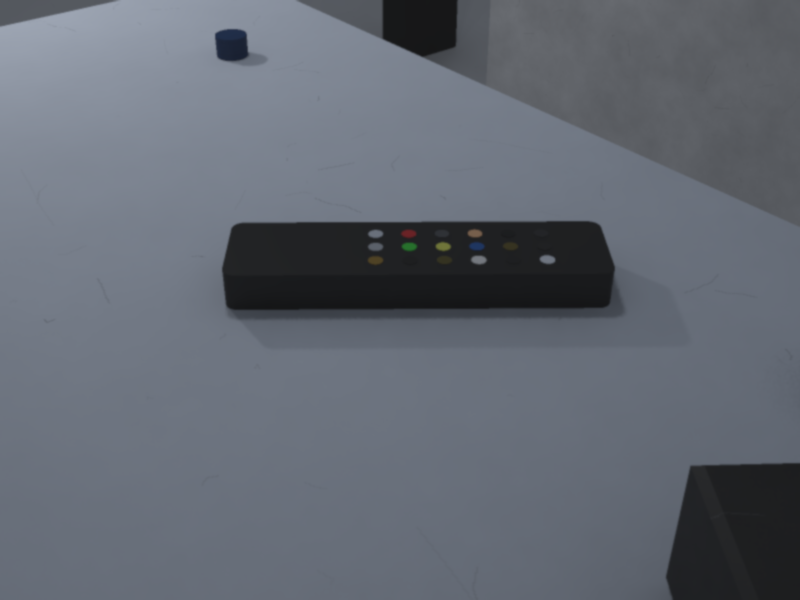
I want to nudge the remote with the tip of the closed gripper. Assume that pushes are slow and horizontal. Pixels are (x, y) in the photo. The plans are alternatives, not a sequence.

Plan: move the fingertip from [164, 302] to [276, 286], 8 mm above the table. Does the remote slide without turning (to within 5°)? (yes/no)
yes

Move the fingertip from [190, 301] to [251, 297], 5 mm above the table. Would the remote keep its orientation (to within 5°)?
Yes.

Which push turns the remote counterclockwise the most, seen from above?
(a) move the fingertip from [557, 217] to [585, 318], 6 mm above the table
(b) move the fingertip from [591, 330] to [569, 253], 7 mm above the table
(b)
